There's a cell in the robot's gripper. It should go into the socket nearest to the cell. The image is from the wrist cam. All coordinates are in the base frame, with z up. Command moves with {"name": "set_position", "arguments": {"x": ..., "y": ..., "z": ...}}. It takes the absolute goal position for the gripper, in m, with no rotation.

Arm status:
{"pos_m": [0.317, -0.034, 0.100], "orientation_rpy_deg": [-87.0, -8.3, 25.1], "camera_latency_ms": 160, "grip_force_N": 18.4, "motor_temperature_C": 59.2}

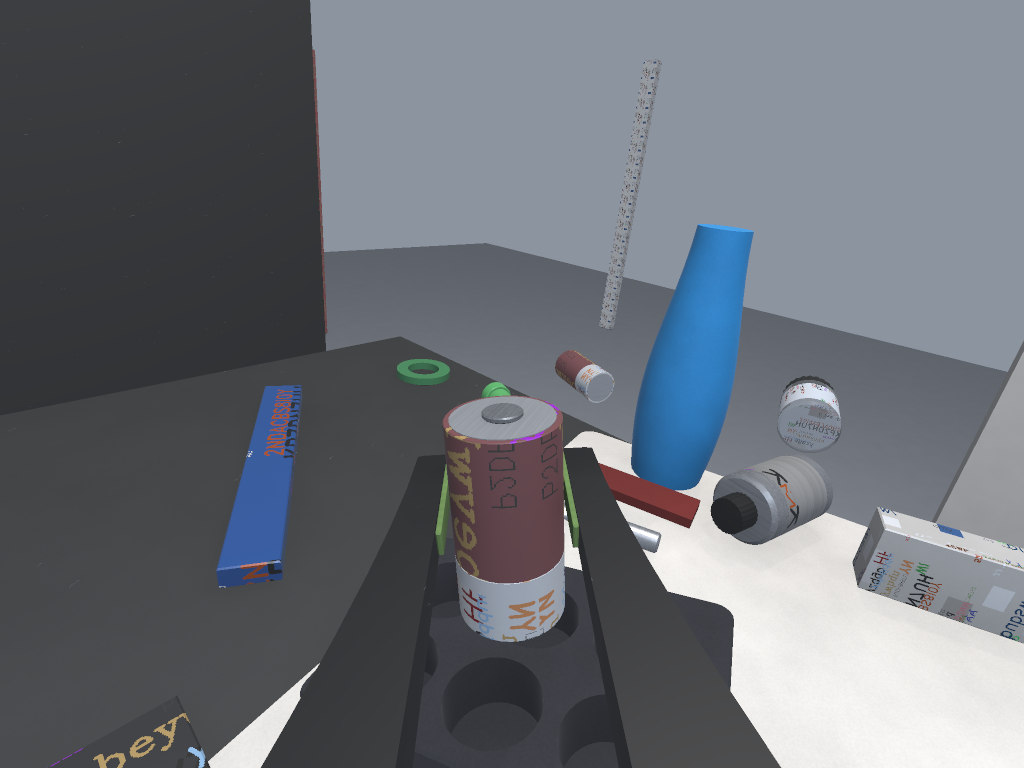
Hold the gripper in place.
{"name": "set_position", "arguments": {"x": 0.317, "y": -0.034, "z": 0.100}}
